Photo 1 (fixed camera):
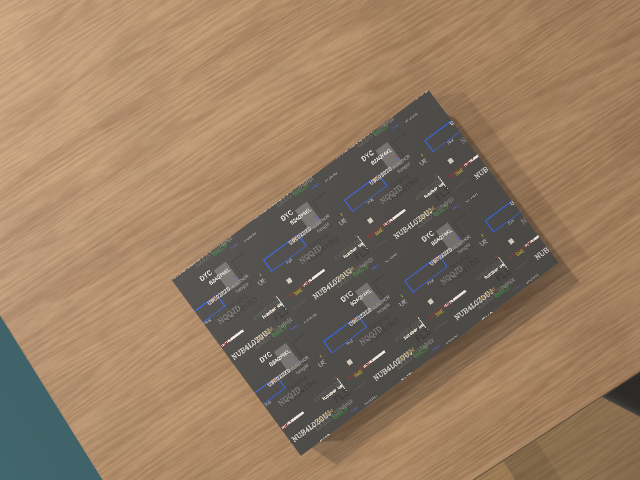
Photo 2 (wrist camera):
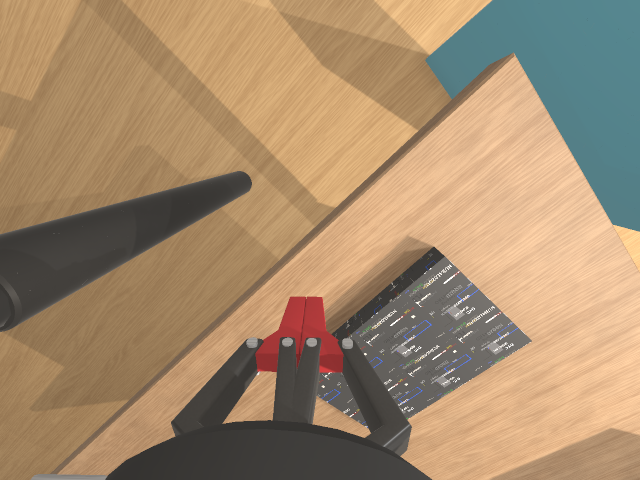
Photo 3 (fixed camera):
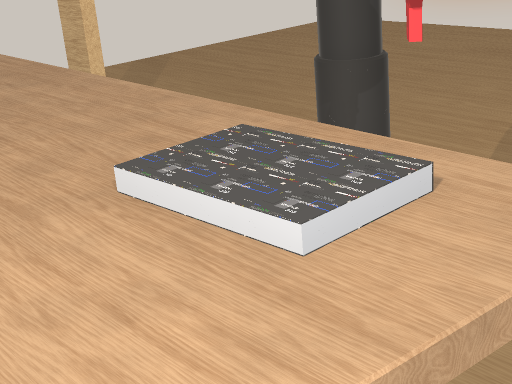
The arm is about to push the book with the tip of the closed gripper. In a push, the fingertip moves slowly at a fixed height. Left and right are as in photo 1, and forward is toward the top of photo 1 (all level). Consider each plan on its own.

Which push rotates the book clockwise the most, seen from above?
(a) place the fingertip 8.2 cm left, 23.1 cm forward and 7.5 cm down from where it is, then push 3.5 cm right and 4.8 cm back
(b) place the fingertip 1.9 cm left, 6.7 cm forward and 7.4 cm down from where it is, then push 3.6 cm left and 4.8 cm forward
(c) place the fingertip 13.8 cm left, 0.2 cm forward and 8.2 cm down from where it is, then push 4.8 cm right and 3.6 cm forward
(a)
